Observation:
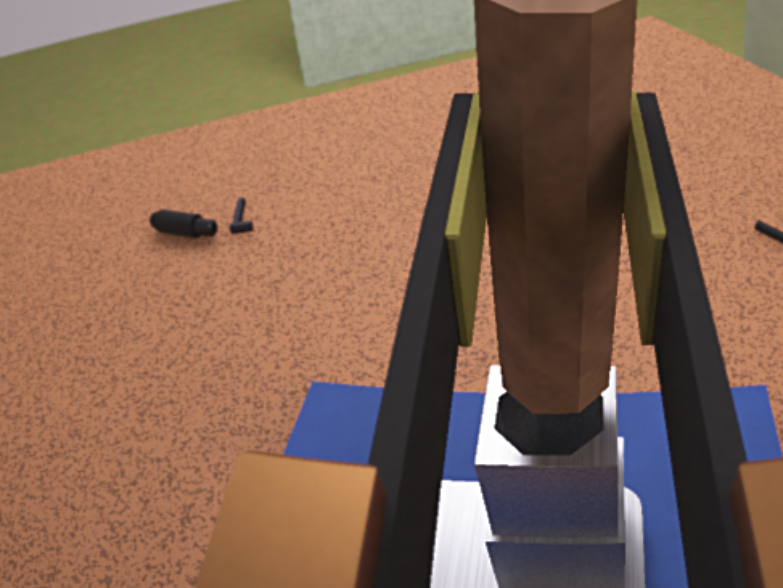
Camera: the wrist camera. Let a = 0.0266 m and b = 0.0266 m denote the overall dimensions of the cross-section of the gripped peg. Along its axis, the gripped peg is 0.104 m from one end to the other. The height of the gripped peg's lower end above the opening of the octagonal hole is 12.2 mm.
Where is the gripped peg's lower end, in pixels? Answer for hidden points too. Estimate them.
(555, 370)

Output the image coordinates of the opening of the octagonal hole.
(549, 413)

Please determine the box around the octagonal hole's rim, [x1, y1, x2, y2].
[494, 374, 603, 455]

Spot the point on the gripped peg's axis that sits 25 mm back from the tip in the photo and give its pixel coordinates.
(555, 306)

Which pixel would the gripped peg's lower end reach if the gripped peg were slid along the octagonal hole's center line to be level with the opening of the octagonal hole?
(557, 400)

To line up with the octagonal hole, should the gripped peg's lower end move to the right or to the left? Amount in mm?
3 mm left

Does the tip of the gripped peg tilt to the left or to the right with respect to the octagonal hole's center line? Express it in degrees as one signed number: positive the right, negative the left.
-3

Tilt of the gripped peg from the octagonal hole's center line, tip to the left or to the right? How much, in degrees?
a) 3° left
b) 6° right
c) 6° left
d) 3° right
a

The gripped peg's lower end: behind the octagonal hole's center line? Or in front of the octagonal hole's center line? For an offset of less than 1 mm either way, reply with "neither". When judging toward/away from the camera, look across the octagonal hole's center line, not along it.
Behind

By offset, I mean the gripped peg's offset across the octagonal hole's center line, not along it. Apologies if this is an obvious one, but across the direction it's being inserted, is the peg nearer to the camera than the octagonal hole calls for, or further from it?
further

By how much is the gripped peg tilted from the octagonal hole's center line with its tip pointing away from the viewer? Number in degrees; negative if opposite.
6

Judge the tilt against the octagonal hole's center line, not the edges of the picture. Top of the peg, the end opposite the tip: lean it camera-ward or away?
Away
